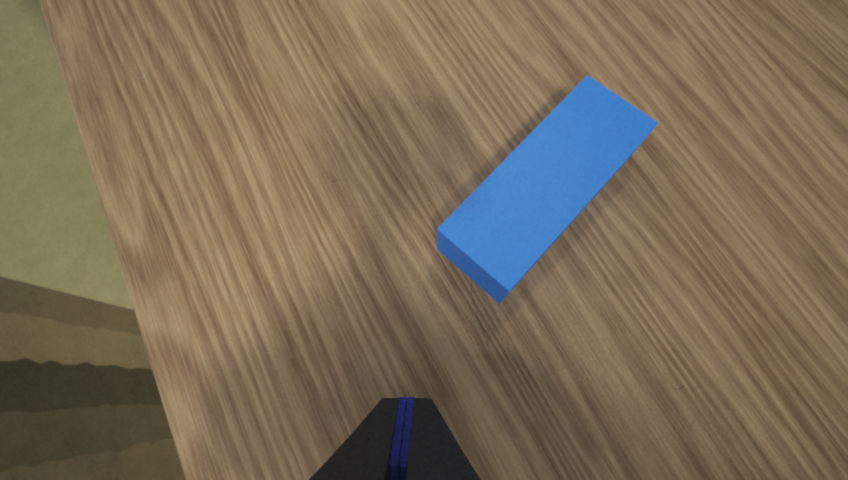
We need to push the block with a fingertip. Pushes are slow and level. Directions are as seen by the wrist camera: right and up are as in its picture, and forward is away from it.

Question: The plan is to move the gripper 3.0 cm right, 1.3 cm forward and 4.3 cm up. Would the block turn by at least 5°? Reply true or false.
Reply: false

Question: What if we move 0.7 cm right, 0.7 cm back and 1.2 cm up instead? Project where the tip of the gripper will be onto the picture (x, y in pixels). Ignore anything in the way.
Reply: (428, 381)
